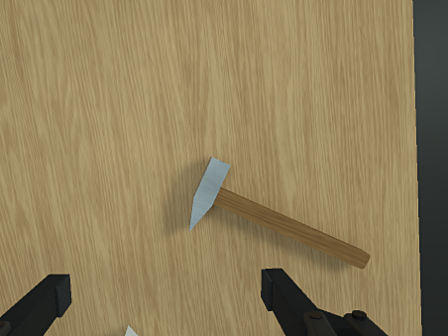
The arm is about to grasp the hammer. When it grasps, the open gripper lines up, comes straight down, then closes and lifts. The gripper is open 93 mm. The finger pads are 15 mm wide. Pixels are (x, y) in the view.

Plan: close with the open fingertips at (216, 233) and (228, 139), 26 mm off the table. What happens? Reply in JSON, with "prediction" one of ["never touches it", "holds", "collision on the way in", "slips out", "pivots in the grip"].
{"prediction": "never touches it"}
